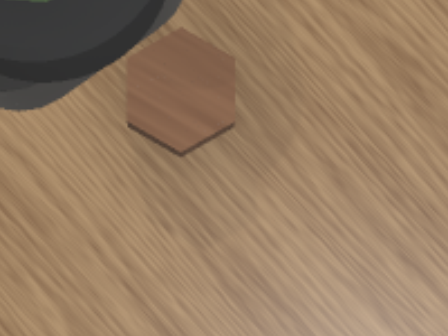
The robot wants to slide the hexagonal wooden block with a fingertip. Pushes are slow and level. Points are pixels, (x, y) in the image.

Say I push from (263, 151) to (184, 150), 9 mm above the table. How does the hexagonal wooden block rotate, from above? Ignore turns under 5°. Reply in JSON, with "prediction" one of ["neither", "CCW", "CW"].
{"prediction": "CW"}
